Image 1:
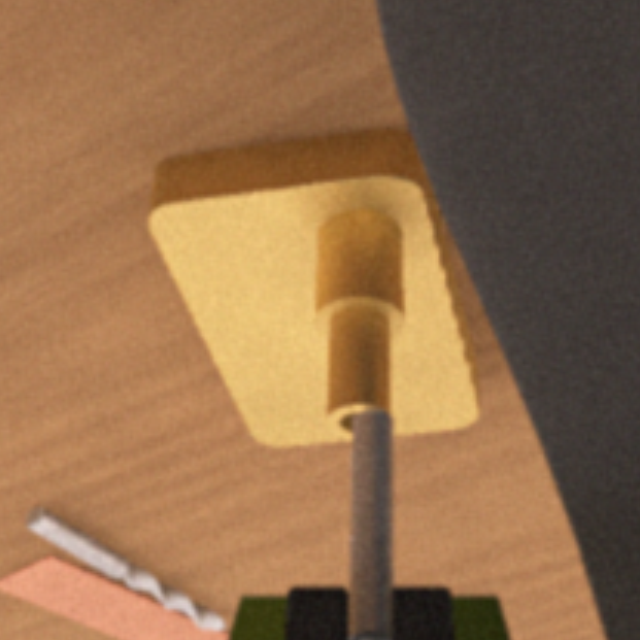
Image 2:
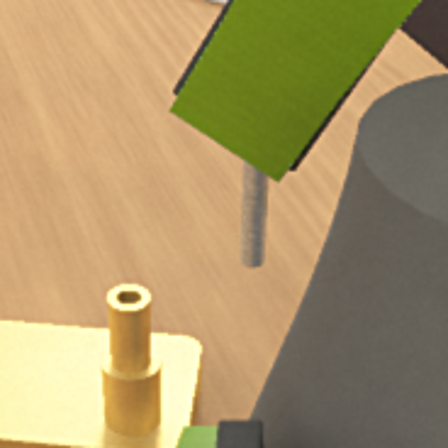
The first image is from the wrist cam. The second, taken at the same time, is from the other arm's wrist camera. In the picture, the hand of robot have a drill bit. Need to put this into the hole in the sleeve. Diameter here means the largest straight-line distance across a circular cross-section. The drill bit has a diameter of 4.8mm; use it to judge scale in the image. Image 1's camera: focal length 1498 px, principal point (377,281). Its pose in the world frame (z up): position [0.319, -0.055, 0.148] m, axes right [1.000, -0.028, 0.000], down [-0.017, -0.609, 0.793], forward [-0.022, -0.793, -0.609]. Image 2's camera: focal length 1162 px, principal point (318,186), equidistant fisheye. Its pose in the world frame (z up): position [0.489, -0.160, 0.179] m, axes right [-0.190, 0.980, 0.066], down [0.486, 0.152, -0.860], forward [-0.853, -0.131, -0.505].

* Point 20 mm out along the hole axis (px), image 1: (357,559)
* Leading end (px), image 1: (373,417)
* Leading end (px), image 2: (252,262)
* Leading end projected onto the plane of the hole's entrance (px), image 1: (373,308)
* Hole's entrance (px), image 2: (128,297)
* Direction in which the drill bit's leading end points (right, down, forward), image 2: [-0.07, 0.86, 0.50]
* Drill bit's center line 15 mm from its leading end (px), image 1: (372,536)
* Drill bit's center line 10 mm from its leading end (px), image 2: (254,216)
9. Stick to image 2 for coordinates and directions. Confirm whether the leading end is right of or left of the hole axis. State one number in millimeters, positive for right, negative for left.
23.7
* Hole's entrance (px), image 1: (358,423)
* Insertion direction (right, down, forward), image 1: [0.00, -0.79, 0.61]
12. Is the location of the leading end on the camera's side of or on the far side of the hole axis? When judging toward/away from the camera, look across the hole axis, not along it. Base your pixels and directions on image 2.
Camera's side
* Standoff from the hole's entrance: 15.3 mm
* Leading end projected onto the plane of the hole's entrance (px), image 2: (249,327)
